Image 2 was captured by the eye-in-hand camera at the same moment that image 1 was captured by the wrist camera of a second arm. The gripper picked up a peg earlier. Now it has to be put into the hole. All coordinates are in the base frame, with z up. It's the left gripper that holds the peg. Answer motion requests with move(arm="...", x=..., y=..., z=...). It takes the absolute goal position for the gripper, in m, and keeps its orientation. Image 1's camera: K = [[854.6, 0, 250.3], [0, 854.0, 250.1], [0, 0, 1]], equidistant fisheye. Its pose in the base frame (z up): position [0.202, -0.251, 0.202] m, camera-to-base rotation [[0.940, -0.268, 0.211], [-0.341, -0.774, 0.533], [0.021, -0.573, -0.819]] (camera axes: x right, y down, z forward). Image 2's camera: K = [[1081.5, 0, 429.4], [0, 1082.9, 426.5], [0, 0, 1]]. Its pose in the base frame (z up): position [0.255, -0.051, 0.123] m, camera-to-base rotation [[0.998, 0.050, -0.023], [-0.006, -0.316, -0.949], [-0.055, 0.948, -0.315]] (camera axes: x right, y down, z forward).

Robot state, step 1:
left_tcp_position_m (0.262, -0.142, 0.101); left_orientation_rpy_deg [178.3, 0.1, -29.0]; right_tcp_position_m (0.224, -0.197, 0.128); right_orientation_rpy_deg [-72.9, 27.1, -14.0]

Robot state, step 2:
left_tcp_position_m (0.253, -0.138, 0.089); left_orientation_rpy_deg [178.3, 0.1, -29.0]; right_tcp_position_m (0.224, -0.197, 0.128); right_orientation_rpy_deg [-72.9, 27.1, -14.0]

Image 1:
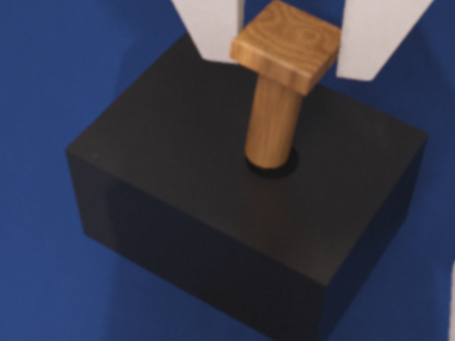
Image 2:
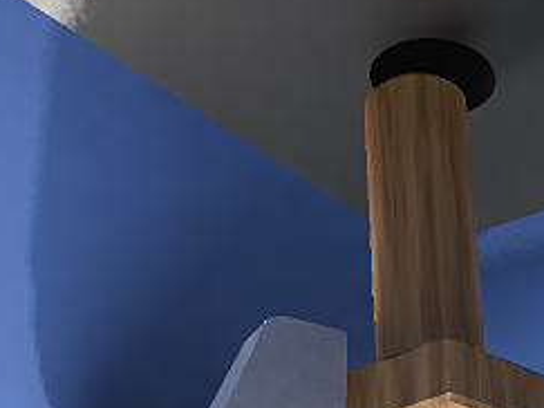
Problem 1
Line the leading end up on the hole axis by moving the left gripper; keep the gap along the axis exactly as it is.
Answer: move(arm="left", x=0.255, y=-0.138, z=0.089)
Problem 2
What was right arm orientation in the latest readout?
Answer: [-72.9, 27.1, -14.0]
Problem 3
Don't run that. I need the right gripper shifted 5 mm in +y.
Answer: move(arm="right", x=0.224, y=-0.192, z=0.128)
